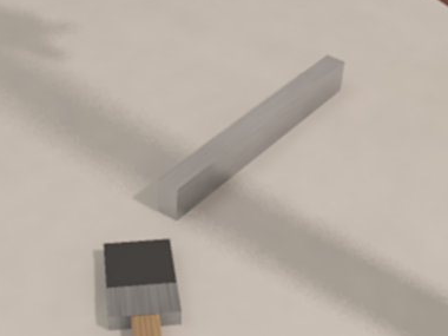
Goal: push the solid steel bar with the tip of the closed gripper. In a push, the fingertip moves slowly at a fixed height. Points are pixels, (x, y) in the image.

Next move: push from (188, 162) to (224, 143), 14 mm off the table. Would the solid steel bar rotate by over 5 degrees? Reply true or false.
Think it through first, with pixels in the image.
In the image, it goes mostly right.
The center of mass is at (259, 129).
The push's line passes through the center of mass.
Pushing right, through the center of mass, slides it with almost no turn.
Answer: false
